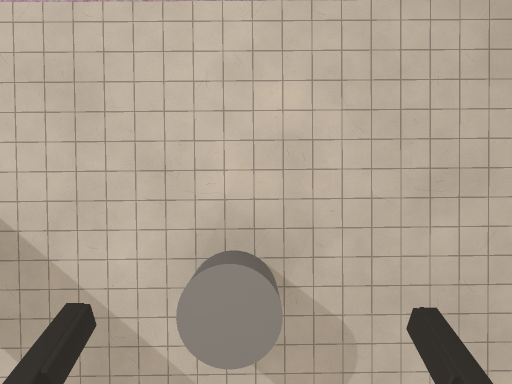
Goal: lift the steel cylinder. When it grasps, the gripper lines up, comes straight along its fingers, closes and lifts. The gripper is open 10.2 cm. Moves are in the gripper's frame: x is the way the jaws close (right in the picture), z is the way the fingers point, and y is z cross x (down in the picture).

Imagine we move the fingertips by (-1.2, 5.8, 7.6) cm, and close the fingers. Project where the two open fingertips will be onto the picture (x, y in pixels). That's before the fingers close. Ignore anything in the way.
(152, 284) and (314, 286)

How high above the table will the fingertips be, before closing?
1.6 cm

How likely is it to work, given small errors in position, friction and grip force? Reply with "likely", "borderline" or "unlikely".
likely

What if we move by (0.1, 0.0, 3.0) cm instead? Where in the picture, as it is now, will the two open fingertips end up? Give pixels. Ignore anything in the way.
(132, 255) and (379, 259)

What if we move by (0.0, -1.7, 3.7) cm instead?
(128, 210) and (378, 214)

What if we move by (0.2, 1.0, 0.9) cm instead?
(118, 315) and (397, 318)

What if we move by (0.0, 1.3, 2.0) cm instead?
(125, 297) and (379, 301)

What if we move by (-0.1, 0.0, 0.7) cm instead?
(99, 298) and (395, 302)

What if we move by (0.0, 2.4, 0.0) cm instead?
(109, 363) and (392, 366)

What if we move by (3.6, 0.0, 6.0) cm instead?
(224, 219) and (426, 222)
